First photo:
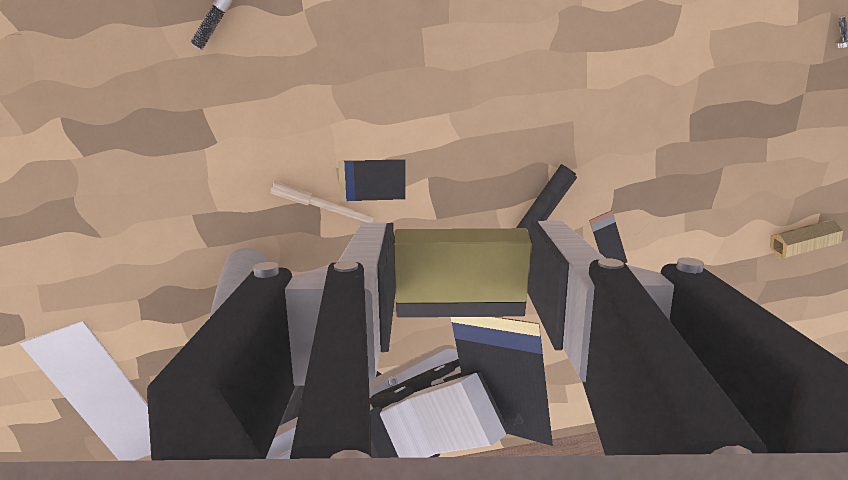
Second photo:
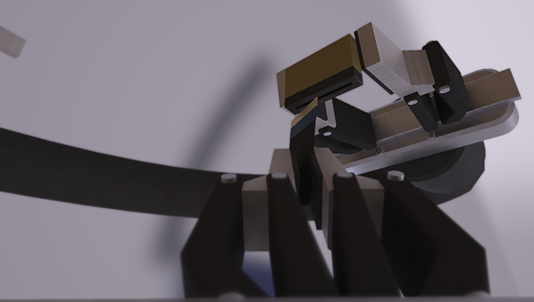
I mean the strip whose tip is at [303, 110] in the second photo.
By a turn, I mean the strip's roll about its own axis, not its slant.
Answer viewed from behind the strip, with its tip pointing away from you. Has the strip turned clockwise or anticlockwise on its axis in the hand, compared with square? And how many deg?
Clockwise, 19°

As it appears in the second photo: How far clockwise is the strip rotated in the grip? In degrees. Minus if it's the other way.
19
